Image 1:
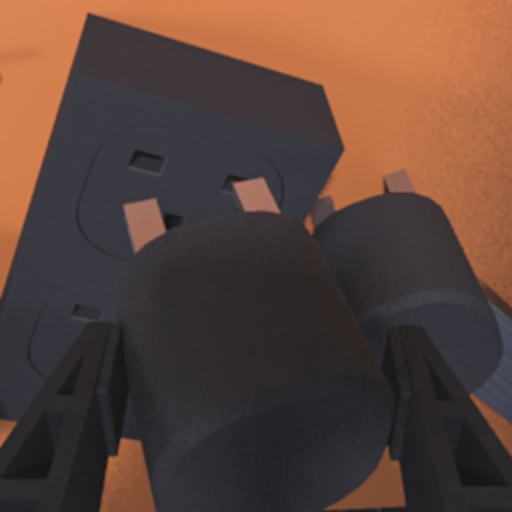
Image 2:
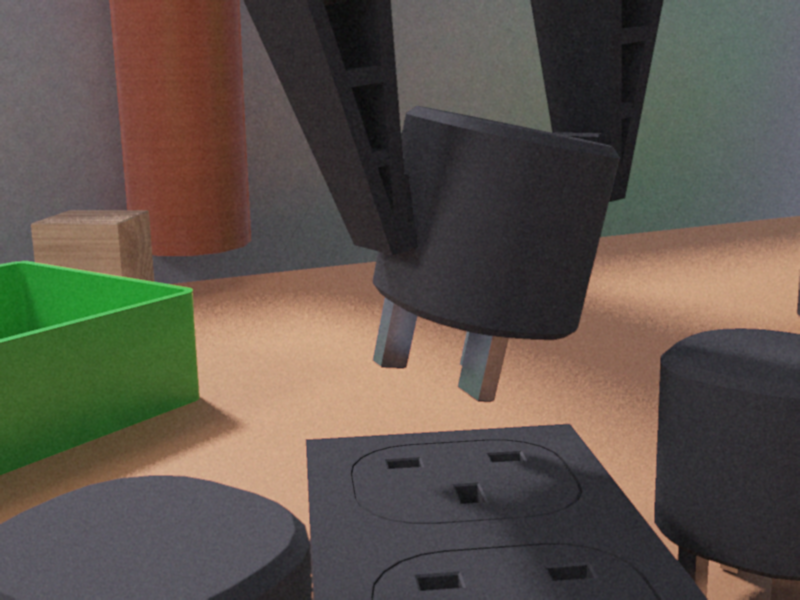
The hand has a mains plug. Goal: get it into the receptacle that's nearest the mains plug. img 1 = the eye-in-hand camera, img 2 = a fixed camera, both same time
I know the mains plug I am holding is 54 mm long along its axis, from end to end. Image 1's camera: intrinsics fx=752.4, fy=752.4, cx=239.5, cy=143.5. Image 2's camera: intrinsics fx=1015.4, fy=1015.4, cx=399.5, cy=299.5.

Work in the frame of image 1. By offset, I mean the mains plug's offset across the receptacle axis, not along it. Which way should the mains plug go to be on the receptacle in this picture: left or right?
left
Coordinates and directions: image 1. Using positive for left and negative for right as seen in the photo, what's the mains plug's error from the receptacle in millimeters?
-3.1 mm
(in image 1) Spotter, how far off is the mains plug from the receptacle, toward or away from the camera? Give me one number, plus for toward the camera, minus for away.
+7.8 mm
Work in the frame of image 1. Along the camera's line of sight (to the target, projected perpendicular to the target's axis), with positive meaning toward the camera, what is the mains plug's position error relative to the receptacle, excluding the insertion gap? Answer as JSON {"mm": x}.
{"mm": 7.8}
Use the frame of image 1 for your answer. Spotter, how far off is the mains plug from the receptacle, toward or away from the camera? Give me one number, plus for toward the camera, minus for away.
+7.8 mm
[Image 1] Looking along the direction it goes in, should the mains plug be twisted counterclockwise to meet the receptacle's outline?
No.
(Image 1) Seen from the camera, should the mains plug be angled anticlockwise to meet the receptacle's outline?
No
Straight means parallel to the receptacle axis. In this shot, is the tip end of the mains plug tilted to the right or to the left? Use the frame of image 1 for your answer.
It's tilted to the left.
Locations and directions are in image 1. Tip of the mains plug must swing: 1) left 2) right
2
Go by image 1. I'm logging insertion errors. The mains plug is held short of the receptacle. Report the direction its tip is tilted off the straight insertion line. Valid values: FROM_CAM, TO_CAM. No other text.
TO_CAM
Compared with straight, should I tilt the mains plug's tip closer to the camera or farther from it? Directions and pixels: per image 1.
Farther from the camera.
